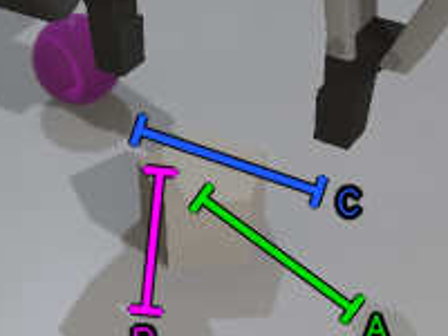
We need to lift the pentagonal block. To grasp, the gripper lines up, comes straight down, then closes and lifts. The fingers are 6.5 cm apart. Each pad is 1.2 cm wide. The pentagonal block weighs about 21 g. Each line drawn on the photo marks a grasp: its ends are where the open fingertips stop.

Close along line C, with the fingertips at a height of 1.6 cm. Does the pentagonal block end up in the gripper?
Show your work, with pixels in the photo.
Open fingertips: [138, 130] and [318, 191]
Way in: clear.
The fingers overlap it by 0.8 cm from their tips.
Width at the pads: 2.7 cm
Once gripped, the pads press on it about 20° from head-on.
Weight: about 21 g
Center of mass: [204, 201], 1.5 cm horizontally from the middle of where it's gripped
The pads can hold that.
Answer: Yes.
